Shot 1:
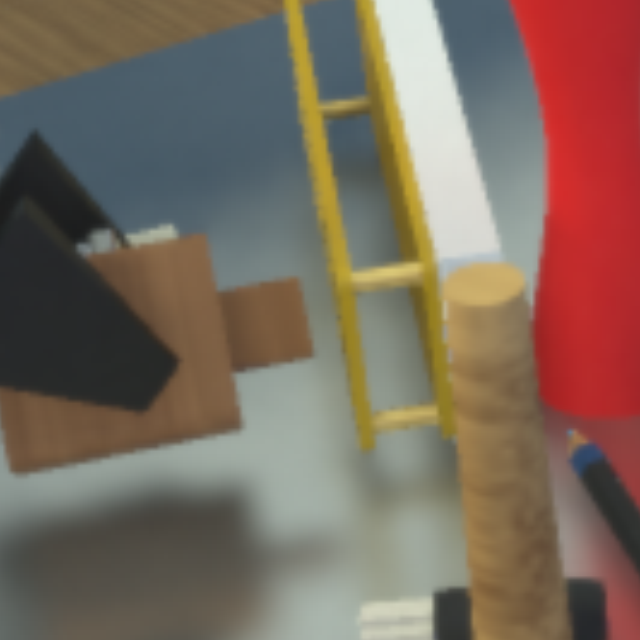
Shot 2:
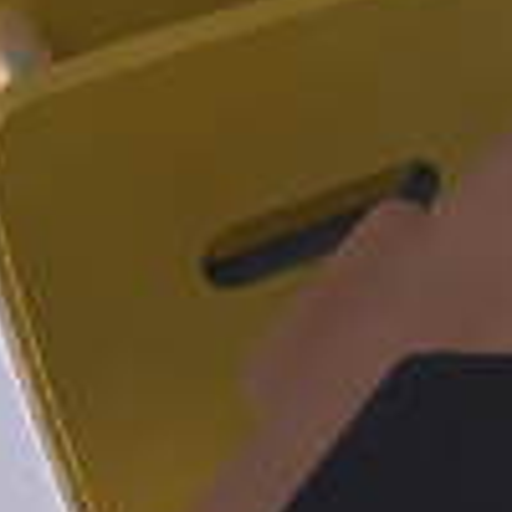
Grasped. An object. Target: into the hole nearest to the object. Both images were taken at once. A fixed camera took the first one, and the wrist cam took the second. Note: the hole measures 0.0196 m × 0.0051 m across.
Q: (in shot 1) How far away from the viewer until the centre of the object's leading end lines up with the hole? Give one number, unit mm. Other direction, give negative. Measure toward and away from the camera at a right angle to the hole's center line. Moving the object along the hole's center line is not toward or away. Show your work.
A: Shot 1: tip at (306, 316), hole at (341, 323)
Shot 2: tip at (326, 295), hole at (324, 224)
Let g be the gap along the axis, d the offset away from shot 1's camera, and s the offset downward in shot 1
s ≈ -2.8 mm
In shot 1 it looks 7.3 mm out along the axis: 1.0 g + 0.02 d = 7.3
In shot 2 it looks 4.1 mm out along the axis: 0.7 g + 0.7 d - 0.11 s = 4.1
Solving: g = 7.3 mm, d = -1.9 mm
Final answer: 1.9
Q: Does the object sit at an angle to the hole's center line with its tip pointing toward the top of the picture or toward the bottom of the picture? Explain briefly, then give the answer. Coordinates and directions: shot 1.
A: Tip at (306, 316)
30 mm back along its center line: (171, 342)
If it were straight, that would be at (171, 337)
The difference has a component of 5.5 px toward the bottom of the picture
At about 4.47 px/mm, that's 5.5 / 4.47 = 1.2 mm
Its back end leans asin(1.2 / 30) = 2° that way, so its tip points toward the top of the picture
Final answer: up
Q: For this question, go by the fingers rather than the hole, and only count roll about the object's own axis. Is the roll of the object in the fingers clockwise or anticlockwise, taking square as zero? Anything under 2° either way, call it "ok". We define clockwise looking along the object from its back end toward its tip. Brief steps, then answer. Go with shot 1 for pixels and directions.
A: Across its tip, its midline runs from (299, 278) to (314, 354)
Square in the fingers, that would run from (300, 279) to (313, 352)
So it's rolled about 24° anticlockwise
Final answer: anticlockwise
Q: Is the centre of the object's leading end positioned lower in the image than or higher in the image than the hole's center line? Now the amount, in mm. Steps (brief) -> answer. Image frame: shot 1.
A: Tip at (306, 316), hole at (341, 323)
Gap along the axis ≈ 7.3 mm
Pushed straight in, it lands at (339, 311)
Its miss has a component of 12.3 px toward the top of the picture
Scale that way ≈ 4.41 px/mm
Offset = 12.3 / 4.41 = 2.8 mm
Final answer: 2.8 mm higher
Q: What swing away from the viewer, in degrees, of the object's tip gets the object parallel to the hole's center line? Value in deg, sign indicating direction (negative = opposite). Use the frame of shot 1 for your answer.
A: -2
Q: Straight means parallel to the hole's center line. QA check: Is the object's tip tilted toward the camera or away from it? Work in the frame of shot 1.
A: The tip is tilted 2° away from the camera.
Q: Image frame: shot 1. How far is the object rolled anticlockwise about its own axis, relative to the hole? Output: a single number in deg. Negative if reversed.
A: 38
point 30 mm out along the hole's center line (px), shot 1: (206, 344)
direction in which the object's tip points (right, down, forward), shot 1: [0.96, -0.18, 0.22]
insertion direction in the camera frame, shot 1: [0.97, -0.15, 0.19]
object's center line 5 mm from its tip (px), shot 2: (358, 335)
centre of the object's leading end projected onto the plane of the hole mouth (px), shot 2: (285, 237)
